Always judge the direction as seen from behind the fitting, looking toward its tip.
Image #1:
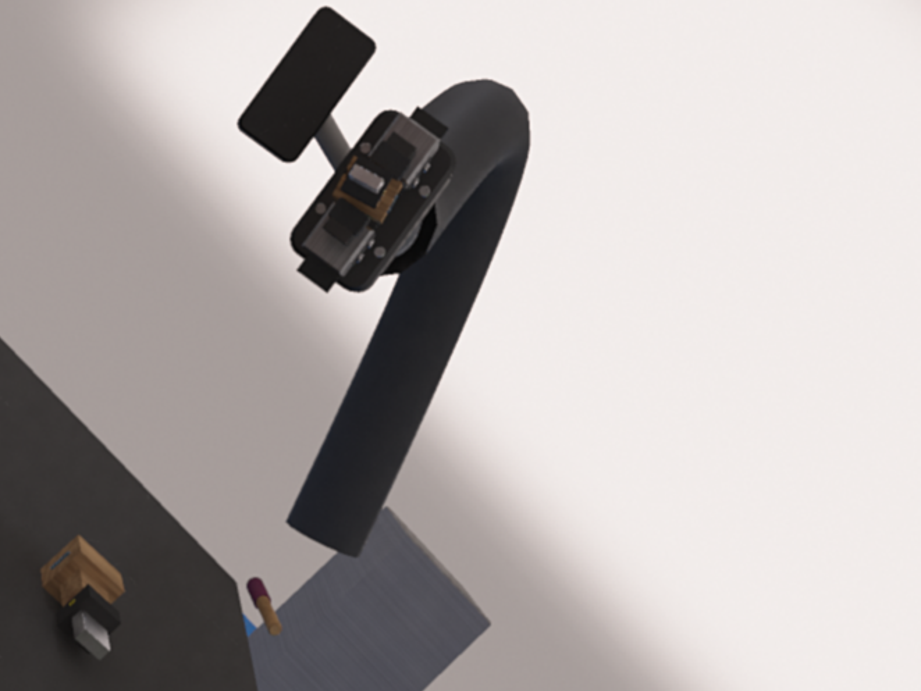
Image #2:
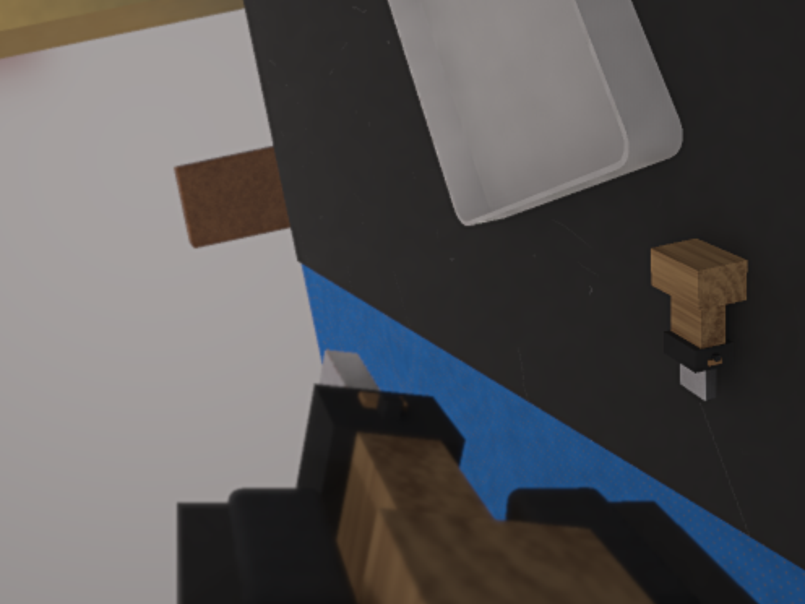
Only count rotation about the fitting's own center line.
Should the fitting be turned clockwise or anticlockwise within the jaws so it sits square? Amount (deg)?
7° anticlockwise
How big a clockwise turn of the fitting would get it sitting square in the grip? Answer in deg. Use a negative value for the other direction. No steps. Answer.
-7
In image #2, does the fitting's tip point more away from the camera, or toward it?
away
